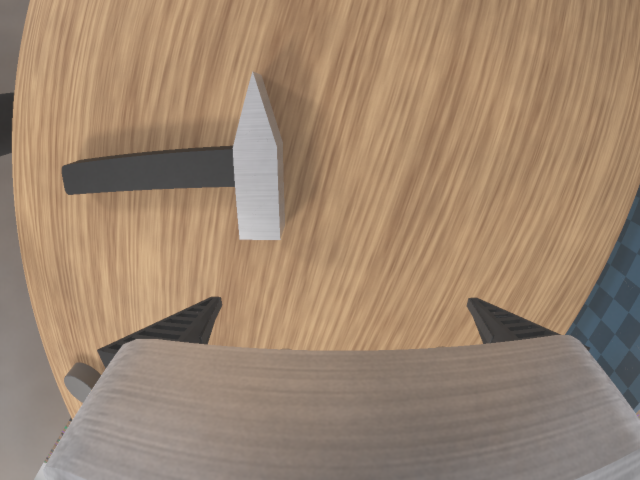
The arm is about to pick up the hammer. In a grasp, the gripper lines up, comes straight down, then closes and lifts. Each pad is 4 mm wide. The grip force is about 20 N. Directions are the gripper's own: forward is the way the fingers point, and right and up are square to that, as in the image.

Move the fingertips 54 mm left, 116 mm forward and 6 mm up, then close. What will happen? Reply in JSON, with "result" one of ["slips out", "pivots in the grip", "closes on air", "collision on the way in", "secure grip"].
{"result": "secure grip"}

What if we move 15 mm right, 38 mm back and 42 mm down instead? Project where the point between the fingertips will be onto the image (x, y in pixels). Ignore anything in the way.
(384, 446)

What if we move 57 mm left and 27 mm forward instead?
(223, 268)

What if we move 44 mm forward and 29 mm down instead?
(340, 302)

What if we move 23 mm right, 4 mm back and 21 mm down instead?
(400, 349)

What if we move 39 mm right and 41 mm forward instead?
(419, 257)

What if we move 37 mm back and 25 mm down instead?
(348, 420)

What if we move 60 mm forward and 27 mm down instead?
(340, 284)
